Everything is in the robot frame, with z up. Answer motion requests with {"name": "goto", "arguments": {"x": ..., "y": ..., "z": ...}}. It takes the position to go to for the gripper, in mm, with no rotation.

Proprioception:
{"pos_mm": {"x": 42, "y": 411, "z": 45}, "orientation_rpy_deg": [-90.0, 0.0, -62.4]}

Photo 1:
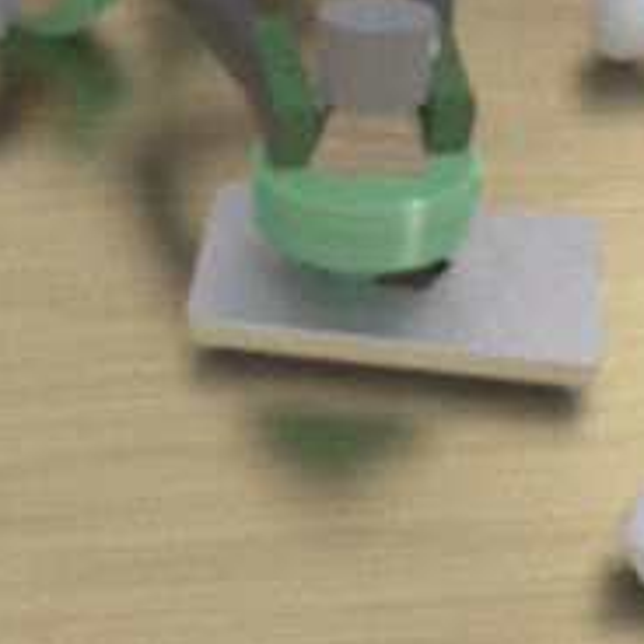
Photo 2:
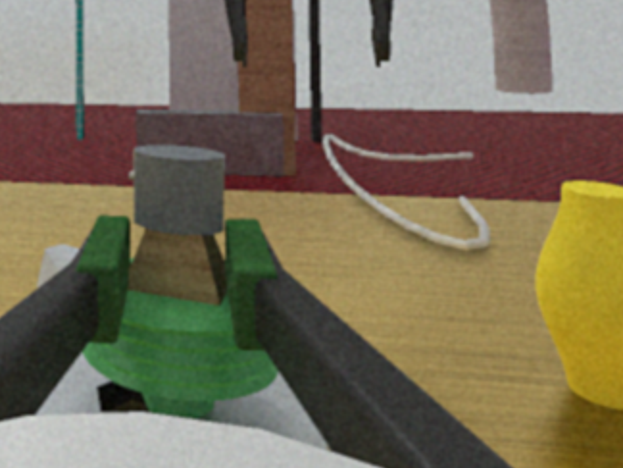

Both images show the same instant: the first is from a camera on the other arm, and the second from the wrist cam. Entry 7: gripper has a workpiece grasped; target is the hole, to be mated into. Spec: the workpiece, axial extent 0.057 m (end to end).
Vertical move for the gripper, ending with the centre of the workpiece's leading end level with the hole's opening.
{"name": "goto", "arguments": {"x": 42, "y": 411, "z": 45}}
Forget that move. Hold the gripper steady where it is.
{"name": "goto", "arguments": {"x": 42, "y": 411, "z": 45}}
